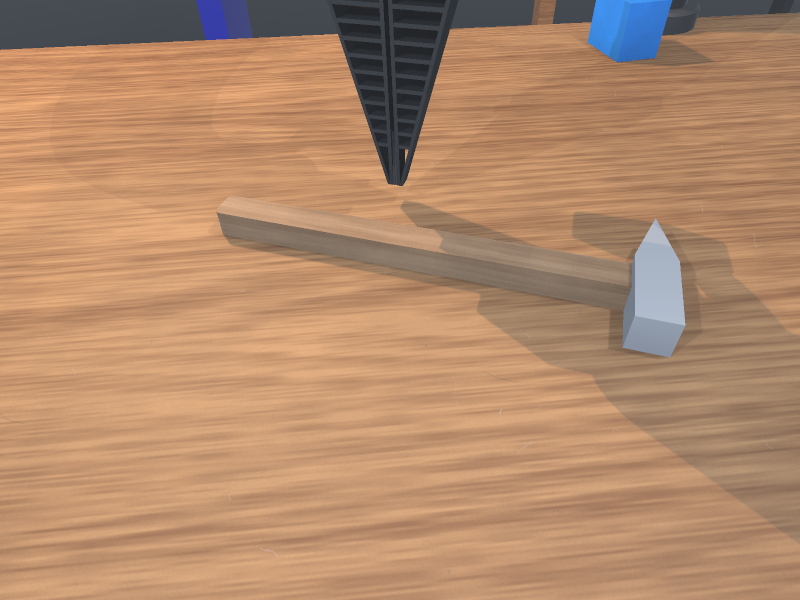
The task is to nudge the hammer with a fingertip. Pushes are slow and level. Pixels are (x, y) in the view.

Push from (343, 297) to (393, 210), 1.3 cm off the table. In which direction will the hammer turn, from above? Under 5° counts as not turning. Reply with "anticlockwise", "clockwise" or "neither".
clockwise
